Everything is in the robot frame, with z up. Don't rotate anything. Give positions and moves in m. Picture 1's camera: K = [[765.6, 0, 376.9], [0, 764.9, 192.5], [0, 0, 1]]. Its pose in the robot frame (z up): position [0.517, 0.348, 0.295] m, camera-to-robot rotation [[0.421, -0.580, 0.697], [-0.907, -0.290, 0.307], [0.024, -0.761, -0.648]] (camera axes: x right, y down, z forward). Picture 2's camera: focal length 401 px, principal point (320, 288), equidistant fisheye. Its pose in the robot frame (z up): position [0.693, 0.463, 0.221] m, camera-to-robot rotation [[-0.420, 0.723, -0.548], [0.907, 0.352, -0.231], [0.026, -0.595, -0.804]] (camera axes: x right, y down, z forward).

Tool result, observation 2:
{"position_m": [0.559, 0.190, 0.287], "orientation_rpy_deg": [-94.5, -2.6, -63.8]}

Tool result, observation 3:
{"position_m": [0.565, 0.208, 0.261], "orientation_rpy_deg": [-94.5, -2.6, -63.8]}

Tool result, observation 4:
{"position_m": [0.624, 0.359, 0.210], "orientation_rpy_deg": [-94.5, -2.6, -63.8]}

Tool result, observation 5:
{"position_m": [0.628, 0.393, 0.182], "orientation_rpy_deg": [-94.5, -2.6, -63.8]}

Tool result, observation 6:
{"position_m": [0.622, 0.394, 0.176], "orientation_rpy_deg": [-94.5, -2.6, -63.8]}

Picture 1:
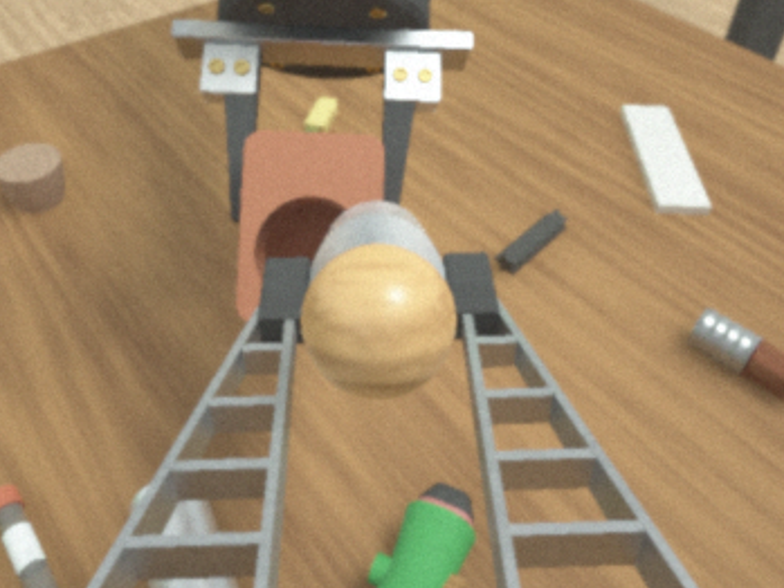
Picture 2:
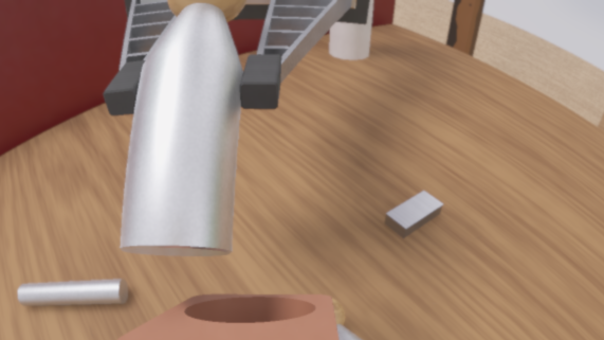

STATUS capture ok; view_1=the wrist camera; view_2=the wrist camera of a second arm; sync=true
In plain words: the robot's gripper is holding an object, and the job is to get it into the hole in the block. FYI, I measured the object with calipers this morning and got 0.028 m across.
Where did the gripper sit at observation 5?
[0.628, 0.393, 0.182]

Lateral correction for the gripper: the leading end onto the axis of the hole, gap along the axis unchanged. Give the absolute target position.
[0.614, 0.410, 0.176]
